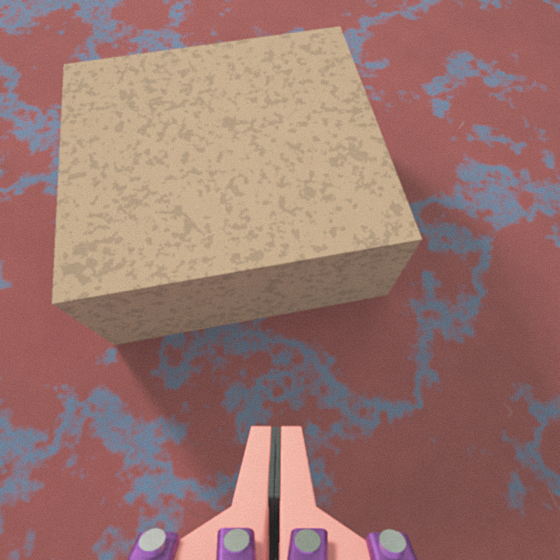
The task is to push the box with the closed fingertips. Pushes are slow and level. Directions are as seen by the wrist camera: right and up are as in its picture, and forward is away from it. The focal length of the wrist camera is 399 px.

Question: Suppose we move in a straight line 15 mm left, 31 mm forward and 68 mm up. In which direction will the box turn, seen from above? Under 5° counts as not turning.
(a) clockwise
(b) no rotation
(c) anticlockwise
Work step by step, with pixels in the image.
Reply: The push goes from (276, 462) to (234, 229).
In the image, it goes mostly up.
The center of mass is at (229, 182). Projected to the push's height, it's at (225, 163).
The push's line passes through the center of mass.
Pushing up, through the center of mass, slides it with almost no turn.
Answer: b
